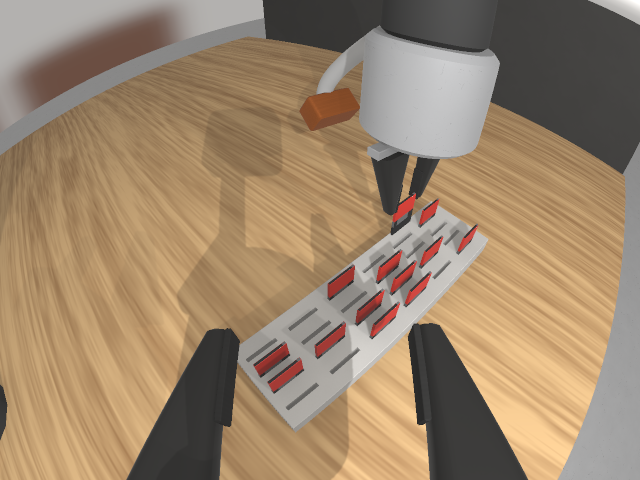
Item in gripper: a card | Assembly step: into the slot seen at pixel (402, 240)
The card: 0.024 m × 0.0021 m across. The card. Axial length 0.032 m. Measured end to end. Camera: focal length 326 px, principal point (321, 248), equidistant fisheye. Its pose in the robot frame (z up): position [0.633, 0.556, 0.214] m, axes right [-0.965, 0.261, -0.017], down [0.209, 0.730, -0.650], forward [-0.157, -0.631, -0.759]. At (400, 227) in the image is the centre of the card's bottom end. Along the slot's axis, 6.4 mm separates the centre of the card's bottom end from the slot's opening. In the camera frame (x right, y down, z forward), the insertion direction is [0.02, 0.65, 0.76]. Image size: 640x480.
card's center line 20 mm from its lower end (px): (403, 210)
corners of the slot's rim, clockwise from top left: (391, 247), (410, 232), (412, 234), (394, 249)
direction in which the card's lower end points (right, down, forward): [0.05, 0.62, 0.78]
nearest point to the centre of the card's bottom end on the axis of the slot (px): (403, 235)
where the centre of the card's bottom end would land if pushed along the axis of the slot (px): (399, 232)

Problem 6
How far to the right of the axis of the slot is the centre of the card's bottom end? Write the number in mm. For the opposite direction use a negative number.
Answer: -4

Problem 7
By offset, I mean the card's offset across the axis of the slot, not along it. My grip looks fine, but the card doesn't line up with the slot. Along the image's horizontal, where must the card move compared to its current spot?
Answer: To the right of it.

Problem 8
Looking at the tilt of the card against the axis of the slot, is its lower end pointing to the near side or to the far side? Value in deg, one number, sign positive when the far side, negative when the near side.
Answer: 3

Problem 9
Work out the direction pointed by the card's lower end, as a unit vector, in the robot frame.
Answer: [-0.04, -0.03, -1.00]

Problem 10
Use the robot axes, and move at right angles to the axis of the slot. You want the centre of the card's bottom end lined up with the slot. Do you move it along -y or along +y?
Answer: +y

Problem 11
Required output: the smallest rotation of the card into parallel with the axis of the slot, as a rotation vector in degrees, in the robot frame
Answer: [2, -2, 0]

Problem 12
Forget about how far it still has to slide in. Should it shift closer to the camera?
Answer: Yes

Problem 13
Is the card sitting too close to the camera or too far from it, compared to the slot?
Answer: Too far

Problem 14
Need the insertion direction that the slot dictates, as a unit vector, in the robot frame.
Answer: [0.00, 0.00, -1.00]
